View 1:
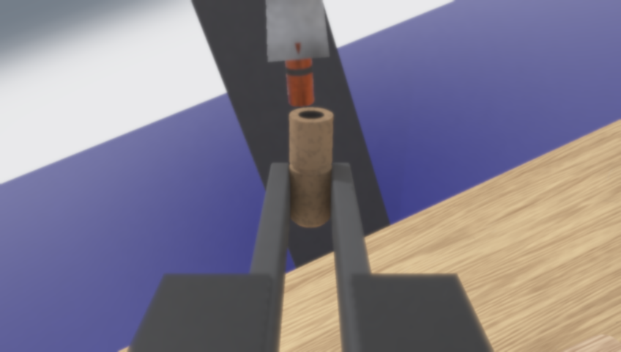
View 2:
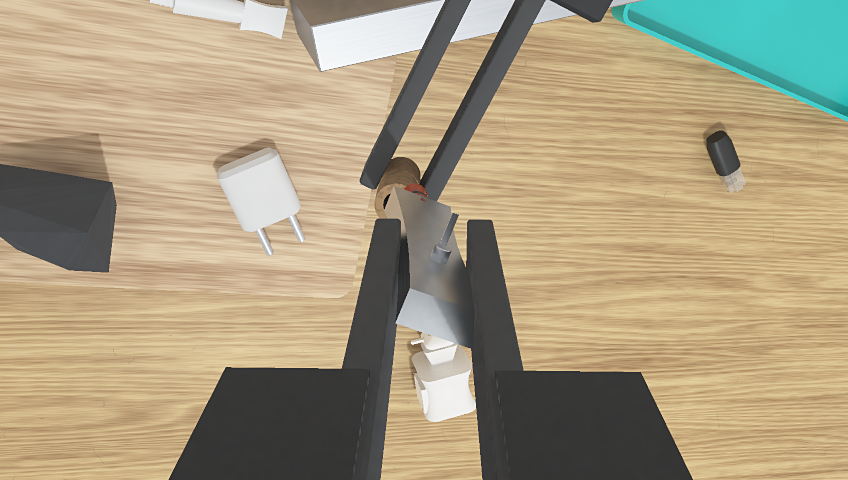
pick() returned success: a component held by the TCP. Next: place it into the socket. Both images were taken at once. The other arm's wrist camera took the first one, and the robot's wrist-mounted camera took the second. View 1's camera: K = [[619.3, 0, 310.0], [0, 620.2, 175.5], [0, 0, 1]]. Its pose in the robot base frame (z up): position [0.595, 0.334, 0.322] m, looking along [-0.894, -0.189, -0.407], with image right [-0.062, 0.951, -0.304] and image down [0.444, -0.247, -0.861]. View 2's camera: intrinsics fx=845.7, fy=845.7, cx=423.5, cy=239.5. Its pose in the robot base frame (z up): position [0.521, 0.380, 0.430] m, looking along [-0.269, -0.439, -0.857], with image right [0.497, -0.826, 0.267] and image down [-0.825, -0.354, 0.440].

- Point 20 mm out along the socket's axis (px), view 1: (312, 12)
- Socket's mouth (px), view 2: (396, 204)
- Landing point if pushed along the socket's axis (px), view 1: (301, 122)
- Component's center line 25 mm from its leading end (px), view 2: (423, 234)
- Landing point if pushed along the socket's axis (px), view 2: (414, 189)

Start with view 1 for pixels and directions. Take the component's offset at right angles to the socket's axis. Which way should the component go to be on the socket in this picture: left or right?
right

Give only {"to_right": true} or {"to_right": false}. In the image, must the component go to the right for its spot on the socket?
{"to_right": true}
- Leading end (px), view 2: (414, 195)

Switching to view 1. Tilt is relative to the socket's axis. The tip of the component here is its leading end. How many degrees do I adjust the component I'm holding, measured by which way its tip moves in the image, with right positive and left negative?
-4.0°

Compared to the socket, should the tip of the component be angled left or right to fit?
Left.
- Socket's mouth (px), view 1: (311, 114)
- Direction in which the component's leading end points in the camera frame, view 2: [-0.07, -0.31, 0.95]
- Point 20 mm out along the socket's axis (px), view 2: (391, 237)

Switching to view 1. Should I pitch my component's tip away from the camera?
No.

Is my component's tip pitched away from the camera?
Yes.

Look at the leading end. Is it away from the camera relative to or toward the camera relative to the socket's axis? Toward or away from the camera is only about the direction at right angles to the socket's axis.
Toward

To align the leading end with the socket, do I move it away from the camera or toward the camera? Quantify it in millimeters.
4.4 mm away
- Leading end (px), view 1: (301, 101)
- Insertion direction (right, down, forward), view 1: [-0.01, 0.90, 0.43]

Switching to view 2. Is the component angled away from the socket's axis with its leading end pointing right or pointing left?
Left

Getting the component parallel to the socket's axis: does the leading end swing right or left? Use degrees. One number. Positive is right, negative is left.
4.8

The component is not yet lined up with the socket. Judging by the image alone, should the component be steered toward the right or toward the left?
Toward the left

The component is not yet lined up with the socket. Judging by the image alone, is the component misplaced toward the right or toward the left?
Toward the right
